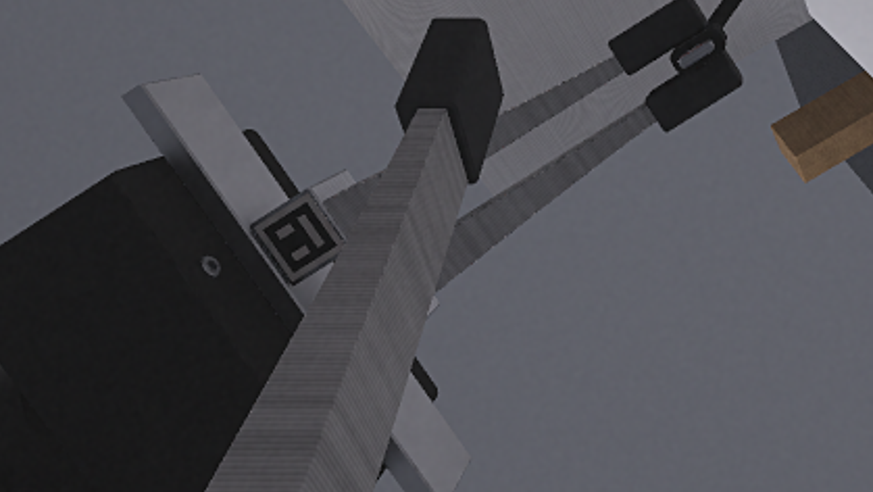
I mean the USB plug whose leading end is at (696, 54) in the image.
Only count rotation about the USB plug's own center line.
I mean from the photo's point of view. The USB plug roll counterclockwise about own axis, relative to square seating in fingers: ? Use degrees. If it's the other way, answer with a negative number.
0.0
